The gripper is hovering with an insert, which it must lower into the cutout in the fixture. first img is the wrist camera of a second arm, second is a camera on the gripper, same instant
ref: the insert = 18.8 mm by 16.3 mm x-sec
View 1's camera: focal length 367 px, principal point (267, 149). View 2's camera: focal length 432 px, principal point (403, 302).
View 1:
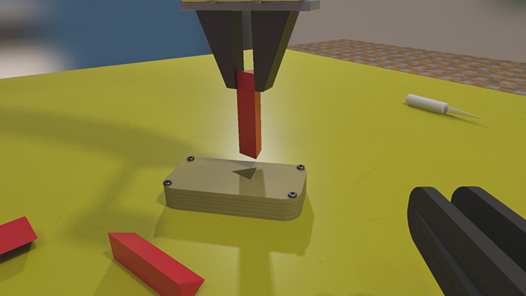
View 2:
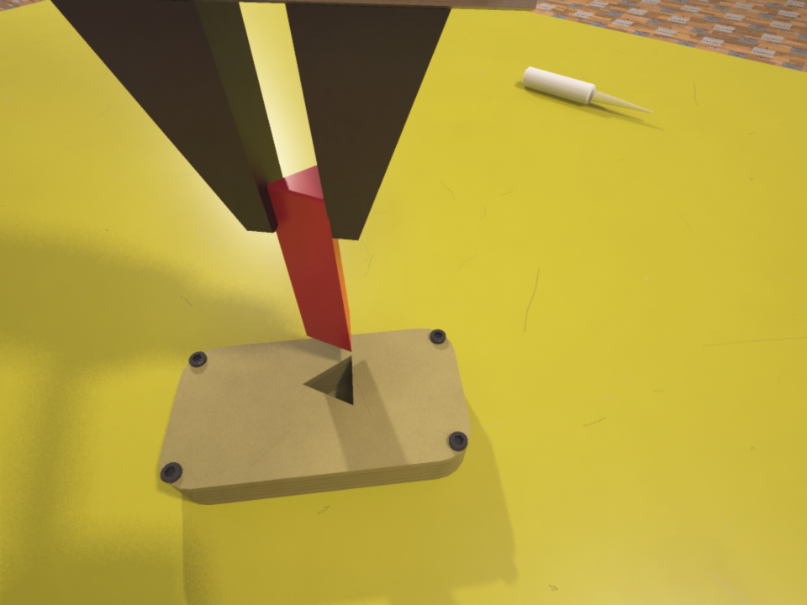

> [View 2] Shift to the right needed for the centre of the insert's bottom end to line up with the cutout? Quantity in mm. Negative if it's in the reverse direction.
-4.1
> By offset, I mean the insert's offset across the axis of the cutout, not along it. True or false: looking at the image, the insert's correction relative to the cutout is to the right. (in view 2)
False
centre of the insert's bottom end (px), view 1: (252, 154)
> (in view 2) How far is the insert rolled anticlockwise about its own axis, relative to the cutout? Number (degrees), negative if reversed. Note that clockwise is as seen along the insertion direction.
0.8
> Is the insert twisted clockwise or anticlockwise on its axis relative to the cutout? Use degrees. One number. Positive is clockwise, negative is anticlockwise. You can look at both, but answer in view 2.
-0.8
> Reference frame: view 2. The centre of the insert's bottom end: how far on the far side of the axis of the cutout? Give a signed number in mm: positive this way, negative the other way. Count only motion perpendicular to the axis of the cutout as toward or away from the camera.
14.5
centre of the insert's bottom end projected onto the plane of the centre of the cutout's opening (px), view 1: (252, 164)
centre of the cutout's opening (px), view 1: (246, 172)
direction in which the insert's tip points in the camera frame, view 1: [0.01, 0.92, 0.40]
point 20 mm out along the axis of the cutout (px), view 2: (328, 350)
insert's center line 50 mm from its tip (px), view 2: (314, 230)
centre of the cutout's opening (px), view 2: (335, 380)
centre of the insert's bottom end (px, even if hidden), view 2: (336, 333)
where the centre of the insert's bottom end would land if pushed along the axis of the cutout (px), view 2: (339, 346)
